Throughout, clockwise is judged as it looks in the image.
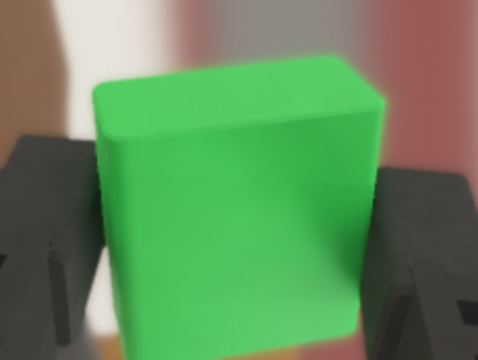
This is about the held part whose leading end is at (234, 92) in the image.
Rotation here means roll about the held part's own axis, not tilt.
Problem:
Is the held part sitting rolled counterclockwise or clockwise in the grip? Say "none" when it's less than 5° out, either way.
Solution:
counterclockwise

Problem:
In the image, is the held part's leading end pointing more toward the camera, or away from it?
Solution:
toward
